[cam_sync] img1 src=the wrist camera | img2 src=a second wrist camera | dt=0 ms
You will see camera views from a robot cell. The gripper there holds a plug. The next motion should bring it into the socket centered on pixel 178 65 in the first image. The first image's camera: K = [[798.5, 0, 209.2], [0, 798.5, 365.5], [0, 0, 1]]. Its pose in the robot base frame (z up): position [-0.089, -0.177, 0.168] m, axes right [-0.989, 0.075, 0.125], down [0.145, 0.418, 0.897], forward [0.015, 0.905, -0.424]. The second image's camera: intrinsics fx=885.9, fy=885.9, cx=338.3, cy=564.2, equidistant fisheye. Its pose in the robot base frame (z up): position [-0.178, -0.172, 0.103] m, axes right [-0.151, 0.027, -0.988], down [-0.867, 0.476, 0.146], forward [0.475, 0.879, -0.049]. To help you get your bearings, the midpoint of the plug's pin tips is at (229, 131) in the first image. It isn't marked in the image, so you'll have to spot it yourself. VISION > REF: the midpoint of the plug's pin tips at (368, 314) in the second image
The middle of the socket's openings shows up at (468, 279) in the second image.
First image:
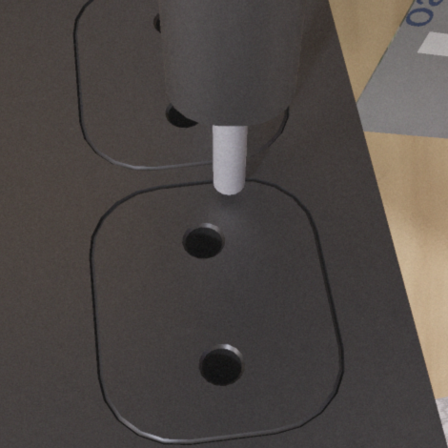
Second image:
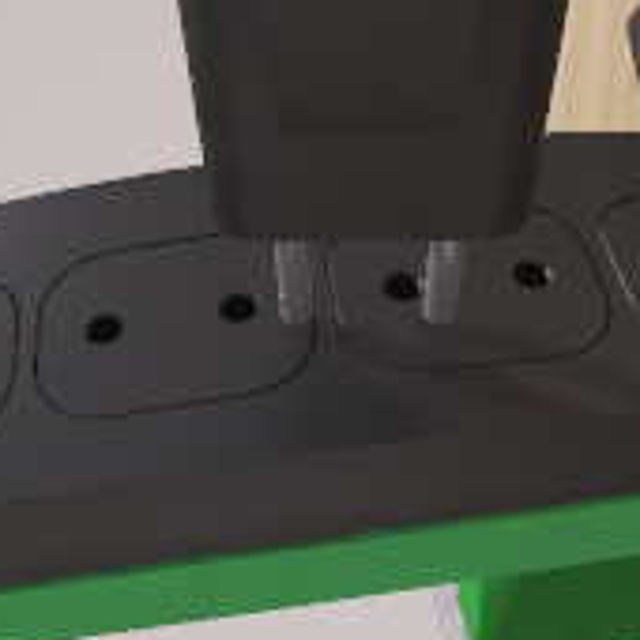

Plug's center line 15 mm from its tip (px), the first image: (231, 50)
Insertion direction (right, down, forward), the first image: [0.02, 0.43, 0.90]
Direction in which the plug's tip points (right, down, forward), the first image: [0.01, 0.43, 0.90]
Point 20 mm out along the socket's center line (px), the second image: (483, 172)
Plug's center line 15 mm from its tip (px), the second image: (370, 234)
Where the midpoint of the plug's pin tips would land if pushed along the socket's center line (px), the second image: (368, 322)
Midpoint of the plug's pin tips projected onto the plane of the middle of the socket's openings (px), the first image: (229, 138)
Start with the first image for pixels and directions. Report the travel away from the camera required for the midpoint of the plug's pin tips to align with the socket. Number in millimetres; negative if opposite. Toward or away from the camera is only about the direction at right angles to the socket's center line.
+15
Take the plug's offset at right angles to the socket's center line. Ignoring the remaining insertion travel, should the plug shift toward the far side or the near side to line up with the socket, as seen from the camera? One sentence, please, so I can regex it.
It should shift toward the far side.
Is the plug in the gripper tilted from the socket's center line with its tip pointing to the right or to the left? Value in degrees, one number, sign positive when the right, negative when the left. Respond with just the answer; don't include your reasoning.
0
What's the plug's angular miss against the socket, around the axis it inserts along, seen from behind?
8 degrees clockwise
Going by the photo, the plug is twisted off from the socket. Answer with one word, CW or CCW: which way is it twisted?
CW
